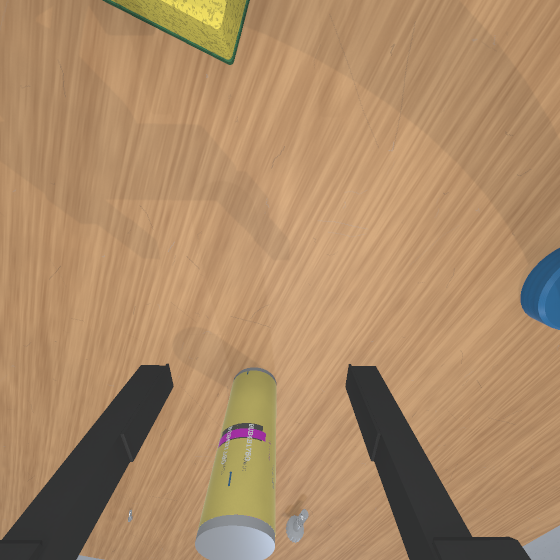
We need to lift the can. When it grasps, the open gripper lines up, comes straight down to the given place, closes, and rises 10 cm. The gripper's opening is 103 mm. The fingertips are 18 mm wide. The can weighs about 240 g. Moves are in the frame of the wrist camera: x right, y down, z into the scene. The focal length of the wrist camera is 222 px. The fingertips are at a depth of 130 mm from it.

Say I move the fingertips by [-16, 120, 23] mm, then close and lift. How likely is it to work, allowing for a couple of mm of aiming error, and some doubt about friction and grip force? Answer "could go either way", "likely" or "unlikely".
likely

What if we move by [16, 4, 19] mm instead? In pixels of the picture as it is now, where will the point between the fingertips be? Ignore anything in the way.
[286, 369]

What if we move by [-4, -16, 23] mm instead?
[256, 338]
